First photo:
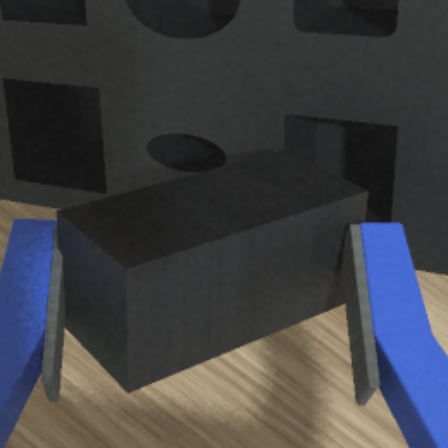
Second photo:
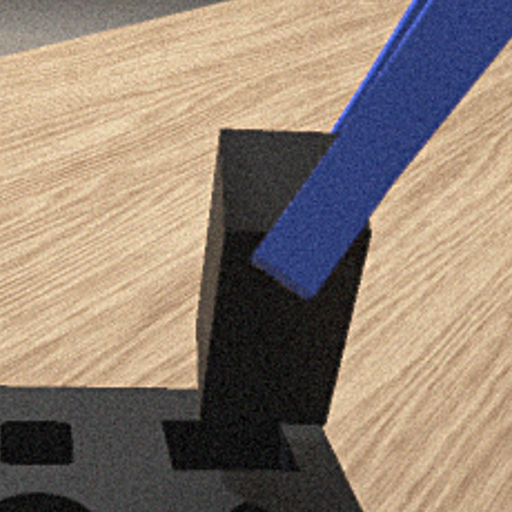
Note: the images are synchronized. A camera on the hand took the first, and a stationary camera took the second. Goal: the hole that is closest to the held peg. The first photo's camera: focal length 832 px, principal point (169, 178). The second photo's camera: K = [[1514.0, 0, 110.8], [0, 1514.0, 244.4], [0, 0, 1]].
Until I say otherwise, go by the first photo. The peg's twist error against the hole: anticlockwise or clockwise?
The twist error is clockwise.
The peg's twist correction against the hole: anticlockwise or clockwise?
The twist correction is anticlockwise.
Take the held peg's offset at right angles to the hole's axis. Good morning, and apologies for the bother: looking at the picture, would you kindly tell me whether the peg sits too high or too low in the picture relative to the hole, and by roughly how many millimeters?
Too low, by 4.3 mm
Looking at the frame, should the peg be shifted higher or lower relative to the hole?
Higher
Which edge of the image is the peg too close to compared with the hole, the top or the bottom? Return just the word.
bottom
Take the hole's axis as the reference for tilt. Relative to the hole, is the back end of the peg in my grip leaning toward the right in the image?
No
